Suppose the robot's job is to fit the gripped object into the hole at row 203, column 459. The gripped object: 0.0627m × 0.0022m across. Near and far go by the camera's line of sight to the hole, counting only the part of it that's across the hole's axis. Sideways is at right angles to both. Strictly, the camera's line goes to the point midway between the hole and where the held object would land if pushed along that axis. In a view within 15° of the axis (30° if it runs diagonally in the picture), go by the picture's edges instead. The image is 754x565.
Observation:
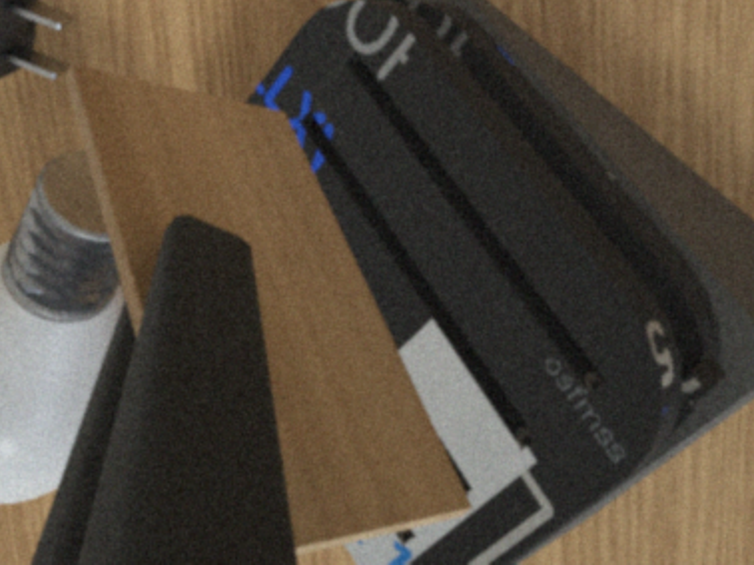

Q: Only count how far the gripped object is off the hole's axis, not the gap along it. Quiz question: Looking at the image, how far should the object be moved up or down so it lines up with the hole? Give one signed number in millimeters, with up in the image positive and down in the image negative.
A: +6 mm
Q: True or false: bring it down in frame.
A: False
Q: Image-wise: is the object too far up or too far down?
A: Too far down
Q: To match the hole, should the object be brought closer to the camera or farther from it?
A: Closer
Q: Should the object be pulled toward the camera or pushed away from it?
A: pulled
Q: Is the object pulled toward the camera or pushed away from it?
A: pushed
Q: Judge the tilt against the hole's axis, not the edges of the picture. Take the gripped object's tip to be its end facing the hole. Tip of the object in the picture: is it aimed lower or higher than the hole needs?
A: lower
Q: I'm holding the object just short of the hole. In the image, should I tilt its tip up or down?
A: Up
